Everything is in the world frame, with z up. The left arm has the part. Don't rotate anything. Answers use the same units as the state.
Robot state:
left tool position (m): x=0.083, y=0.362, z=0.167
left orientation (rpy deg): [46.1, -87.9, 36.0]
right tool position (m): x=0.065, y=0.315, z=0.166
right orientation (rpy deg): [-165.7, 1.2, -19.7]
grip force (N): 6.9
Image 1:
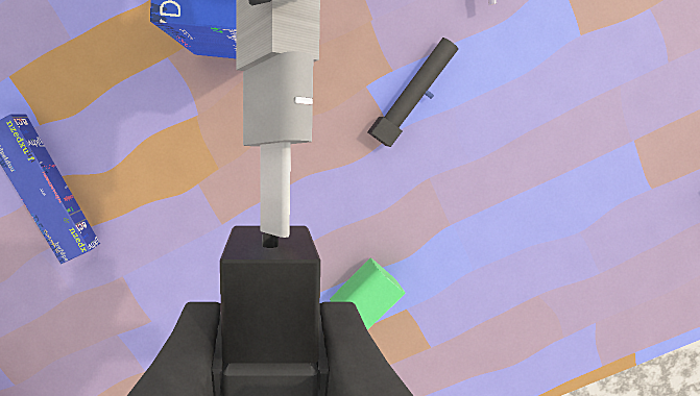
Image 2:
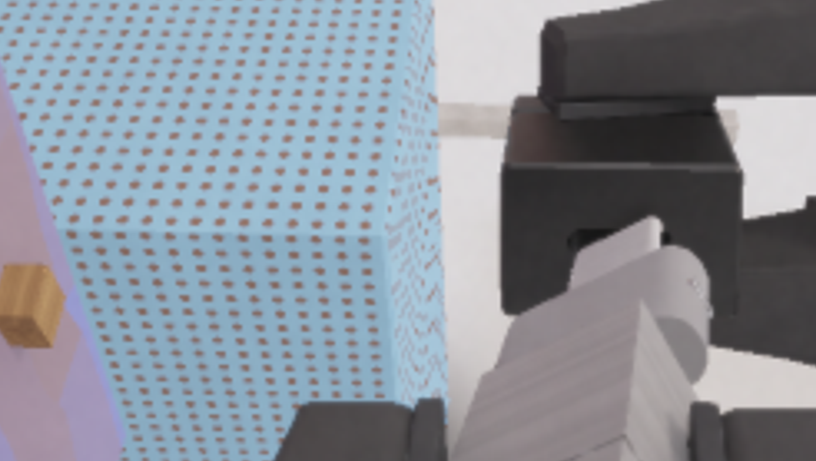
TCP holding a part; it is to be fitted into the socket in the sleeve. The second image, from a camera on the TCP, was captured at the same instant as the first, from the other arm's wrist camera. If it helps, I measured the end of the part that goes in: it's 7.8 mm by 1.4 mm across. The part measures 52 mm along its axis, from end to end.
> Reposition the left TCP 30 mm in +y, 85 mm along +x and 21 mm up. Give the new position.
x=0.168, y=0.392, z=0.188
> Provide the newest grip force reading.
6.9 N
